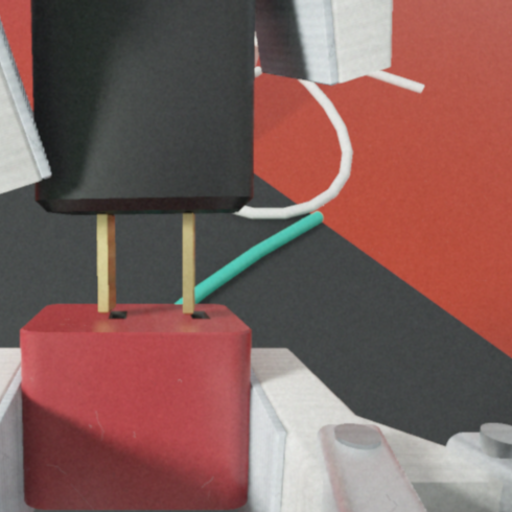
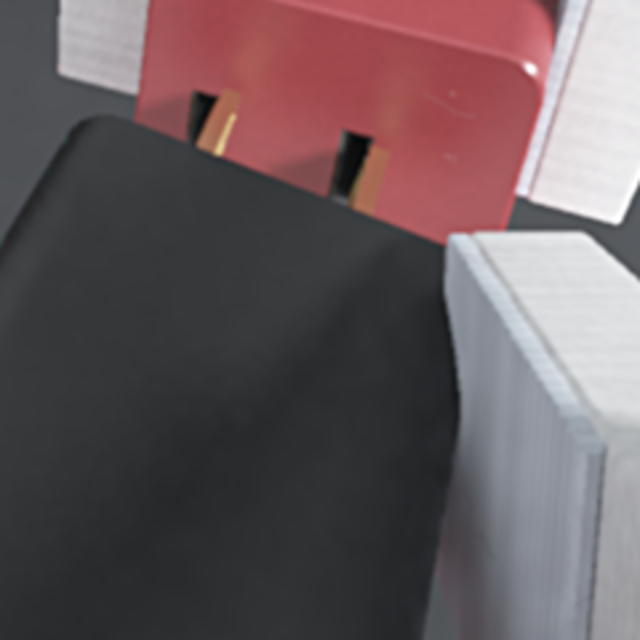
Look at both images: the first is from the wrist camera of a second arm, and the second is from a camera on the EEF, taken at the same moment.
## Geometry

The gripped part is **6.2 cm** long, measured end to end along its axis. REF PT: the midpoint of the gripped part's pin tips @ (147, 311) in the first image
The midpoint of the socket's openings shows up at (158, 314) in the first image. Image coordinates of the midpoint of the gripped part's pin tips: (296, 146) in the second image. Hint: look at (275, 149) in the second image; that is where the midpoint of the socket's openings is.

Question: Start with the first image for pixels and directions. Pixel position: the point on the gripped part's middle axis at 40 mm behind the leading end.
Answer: (146, 44)

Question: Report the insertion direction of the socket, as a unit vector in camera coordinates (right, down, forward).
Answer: [0.00, 0.99, 0.11]

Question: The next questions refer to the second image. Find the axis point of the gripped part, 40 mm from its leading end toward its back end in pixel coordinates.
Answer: (149, 531)

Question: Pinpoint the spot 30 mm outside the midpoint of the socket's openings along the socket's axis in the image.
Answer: (168, 403)

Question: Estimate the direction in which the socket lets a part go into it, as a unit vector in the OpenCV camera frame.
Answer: [0.30, -0.52, 0.80]

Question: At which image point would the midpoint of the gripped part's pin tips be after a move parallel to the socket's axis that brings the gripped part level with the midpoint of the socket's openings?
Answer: (298, 141)

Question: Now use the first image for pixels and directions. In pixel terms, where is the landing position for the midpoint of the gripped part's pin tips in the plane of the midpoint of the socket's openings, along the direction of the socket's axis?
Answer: (147, 316)

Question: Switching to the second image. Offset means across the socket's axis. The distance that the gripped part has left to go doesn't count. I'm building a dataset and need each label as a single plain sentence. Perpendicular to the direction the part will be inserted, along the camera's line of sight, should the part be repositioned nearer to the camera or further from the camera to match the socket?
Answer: It should be repositioned further from the camera.

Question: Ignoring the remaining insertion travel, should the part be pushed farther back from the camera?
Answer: Yes.

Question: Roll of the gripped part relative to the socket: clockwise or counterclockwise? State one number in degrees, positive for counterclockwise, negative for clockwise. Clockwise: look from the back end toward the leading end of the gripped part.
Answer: -9

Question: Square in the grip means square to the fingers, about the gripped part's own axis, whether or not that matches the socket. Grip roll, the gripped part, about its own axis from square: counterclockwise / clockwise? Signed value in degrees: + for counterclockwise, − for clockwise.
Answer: -14

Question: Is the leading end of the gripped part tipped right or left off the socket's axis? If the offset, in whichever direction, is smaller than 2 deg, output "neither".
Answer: neither
